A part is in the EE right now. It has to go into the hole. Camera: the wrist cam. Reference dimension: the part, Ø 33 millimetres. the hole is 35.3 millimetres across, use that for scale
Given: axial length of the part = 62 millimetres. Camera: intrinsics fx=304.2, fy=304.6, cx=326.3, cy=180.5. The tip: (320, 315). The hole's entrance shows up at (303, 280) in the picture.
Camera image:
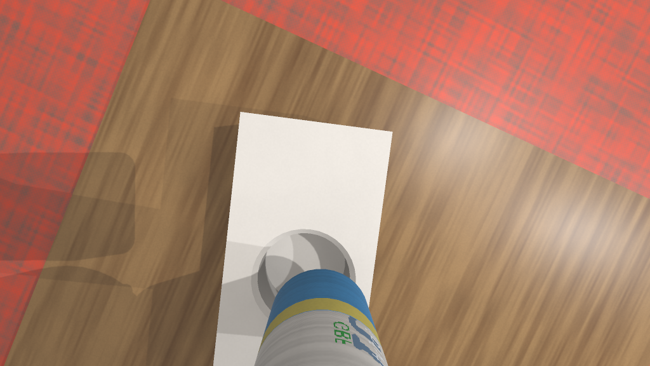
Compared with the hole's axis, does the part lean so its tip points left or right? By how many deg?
0 degrees
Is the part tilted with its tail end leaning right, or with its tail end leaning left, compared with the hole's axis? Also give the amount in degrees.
0 degrees
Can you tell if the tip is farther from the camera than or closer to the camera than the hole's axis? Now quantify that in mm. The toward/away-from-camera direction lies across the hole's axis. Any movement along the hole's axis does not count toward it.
Farther, 7.4 mm
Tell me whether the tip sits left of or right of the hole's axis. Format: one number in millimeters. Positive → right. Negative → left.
6.2
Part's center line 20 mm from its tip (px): (320, 354)
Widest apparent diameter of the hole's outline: 94 px
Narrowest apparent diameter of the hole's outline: 91 px
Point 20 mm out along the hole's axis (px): (301, 305)
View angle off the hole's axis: 22 degrees
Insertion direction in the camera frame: [-0.04, -0.06, 1.00]
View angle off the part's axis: 29 degrees
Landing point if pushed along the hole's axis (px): (319, 300)
